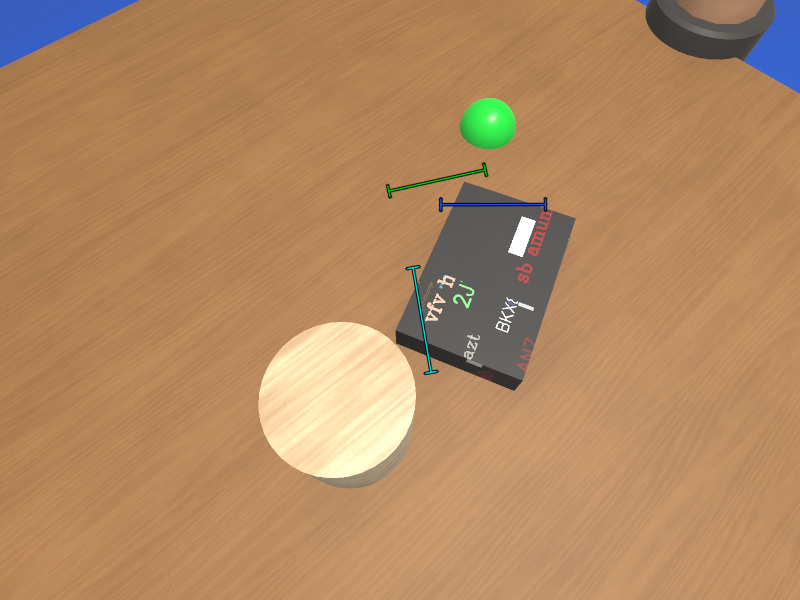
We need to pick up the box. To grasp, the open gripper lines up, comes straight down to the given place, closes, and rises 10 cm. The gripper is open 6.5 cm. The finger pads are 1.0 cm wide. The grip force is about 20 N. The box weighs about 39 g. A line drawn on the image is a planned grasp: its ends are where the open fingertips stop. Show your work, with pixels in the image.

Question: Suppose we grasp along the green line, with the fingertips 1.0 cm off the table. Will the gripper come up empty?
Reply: Open fingertips: [388, 191] and [485, 169]
Way in: clear.
Between the pads: nothing. They close 0.8 cm to the side of it.
Answer: Yes
